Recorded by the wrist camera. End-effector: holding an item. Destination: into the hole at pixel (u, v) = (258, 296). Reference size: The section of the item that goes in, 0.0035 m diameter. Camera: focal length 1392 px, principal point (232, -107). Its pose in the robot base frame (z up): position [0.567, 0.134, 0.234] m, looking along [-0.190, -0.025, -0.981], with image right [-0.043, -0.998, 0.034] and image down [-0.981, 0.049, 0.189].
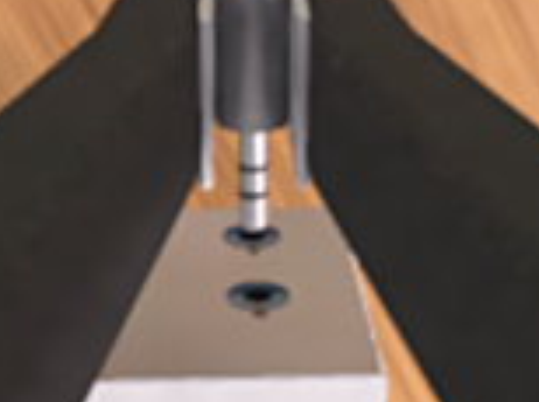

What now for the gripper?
Move the item 1 mm to the right and 7 mm further from the camera. Then slide it straight in.
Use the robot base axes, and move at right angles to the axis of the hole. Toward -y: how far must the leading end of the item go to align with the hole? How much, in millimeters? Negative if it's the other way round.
1
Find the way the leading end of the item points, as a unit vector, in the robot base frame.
[-1.00, 0.03, -0.02]
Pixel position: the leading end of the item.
(253, 226)
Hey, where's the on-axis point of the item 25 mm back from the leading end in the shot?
(251, 34)
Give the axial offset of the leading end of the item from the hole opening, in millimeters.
13 mm
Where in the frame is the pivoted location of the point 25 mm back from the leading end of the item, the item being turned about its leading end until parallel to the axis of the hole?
(252, 33)
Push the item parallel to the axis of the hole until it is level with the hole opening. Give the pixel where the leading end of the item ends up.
(253, 322)
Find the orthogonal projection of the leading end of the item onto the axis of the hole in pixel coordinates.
(257, 203)
